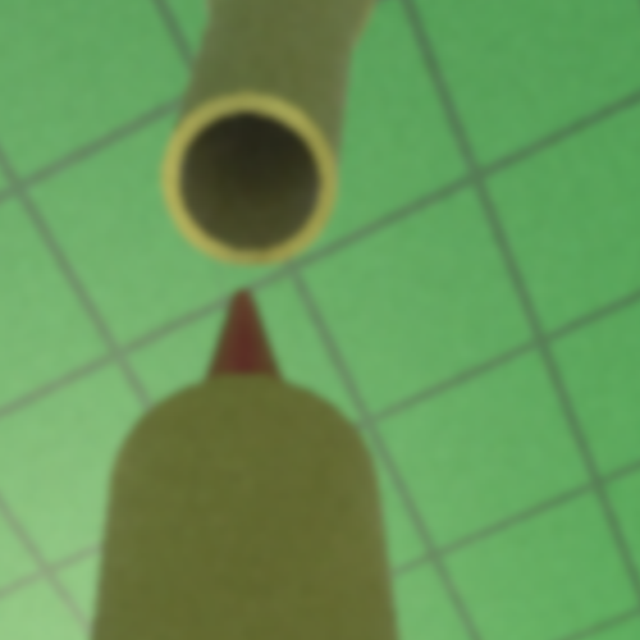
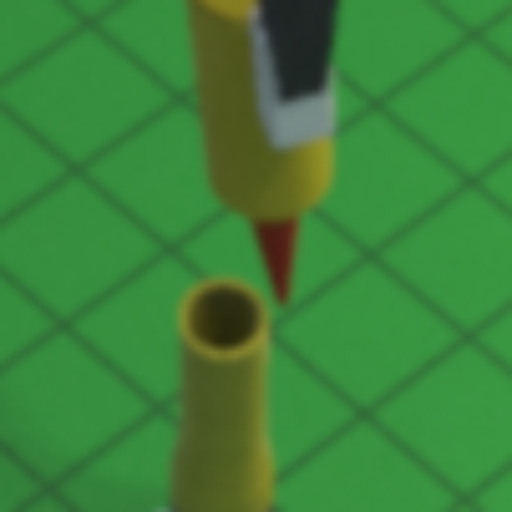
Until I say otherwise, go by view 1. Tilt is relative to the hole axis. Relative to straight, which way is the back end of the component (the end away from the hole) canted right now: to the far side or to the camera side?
Camera side
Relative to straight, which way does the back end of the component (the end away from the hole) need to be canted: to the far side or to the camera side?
Far side
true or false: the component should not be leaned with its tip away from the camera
true
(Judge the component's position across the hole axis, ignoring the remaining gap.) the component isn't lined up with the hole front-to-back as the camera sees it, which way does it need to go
forward, toward the camera
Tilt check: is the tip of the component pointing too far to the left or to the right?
left
